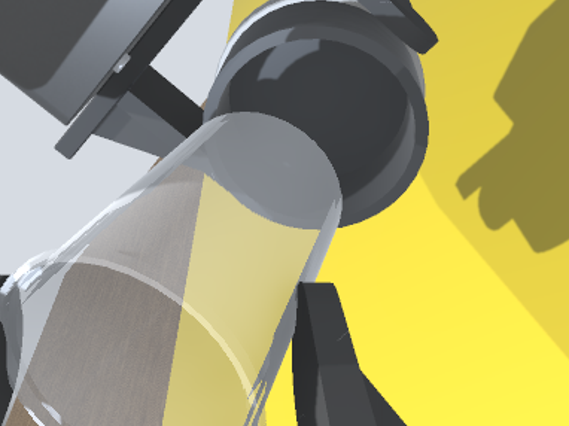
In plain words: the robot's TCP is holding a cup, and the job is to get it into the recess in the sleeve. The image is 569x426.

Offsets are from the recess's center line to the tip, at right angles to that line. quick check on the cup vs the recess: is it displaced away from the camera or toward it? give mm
away from the camera, 2.2 mm

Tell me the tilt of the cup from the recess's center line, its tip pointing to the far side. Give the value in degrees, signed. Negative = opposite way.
-2

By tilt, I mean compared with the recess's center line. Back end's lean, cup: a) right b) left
b

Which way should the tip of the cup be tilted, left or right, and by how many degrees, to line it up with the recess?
Left, 13 degrees

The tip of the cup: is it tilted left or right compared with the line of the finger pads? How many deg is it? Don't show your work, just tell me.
Right, 22°
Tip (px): (256, 192)
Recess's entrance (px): (312, 135)
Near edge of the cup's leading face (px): (267, 114)
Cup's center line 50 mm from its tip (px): (136, 357)
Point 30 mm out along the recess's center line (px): (304, 199)
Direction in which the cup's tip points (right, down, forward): [0.40, -0.42, 0.82]

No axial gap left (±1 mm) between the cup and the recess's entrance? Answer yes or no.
No
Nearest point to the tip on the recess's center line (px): (305, 191)
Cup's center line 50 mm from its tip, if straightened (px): (212, 373)
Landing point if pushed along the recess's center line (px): (269, 136)
